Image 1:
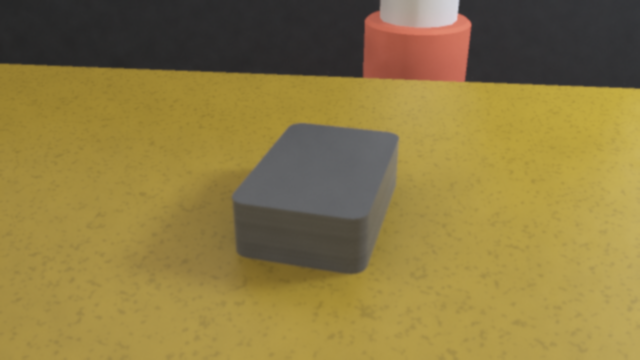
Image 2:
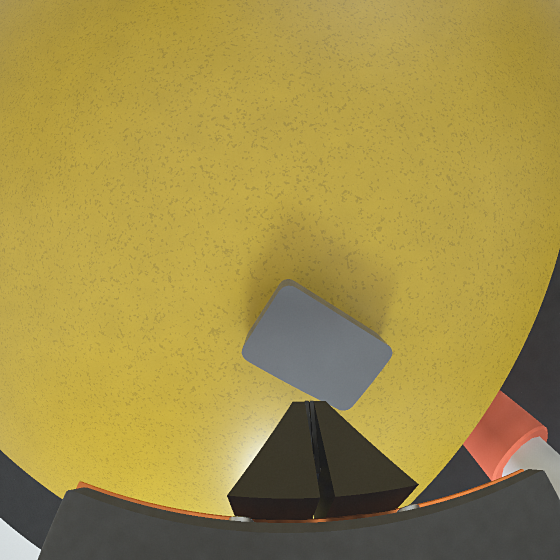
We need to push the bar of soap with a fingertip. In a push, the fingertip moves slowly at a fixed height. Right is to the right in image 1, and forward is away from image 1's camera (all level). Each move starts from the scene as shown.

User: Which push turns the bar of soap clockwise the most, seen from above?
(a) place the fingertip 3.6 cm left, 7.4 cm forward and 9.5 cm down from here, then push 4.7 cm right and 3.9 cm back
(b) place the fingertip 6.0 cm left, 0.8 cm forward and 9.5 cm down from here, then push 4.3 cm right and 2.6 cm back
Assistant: (a)
